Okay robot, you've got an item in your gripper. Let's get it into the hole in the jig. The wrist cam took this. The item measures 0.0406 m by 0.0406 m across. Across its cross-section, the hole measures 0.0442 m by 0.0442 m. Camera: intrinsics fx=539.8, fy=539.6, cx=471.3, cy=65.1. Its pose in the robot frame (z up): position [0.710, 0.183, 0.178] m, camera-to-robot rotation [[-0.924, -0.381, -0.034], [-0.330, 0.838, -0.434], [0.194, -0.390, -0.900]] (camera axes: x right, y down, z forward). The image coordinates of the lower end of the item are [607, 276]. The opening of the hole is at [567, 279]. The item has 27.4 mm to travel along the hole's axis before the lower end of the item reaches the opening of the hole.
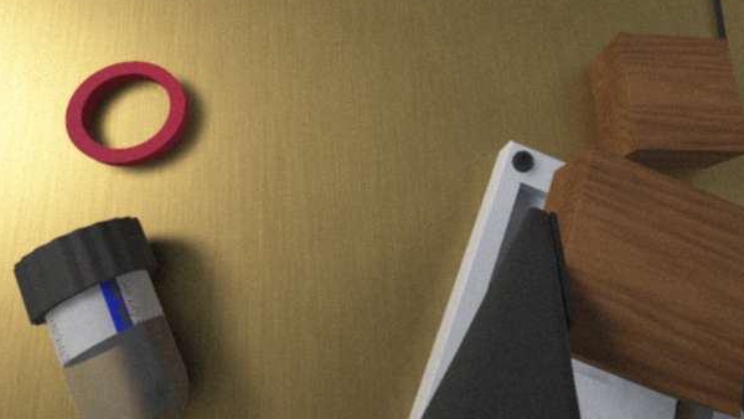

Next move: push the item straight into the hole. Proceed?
Yes. It's lined up and straight, so slide it straight in.

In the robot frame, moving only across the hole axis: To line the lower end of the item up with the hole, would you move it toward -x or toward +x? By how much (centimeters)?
+x, 0.03 cm

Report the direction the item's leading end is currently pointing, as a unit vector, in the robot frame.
[0.00, 0.00, -1.00]

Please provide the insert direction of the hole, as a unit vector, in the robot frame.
[0.00, 0.00, -1.00]

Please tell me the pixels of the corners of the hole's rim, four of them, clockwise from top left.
[520, 181], [650, 234], [620, 389], [473, 331]

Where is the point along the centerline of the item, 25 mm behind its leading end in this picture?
[658, 272]

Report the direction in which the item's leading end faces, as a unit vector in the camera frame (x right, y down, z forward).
[-0.20, 0.39, 0.90]

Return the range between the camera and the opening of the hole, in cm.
17.3 cm

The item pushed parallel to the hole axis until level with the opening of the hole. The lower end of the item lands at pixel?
[568, 280]

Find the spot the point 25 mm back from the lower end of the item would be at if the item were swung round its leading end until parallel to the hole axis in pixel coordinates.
[658, 272]
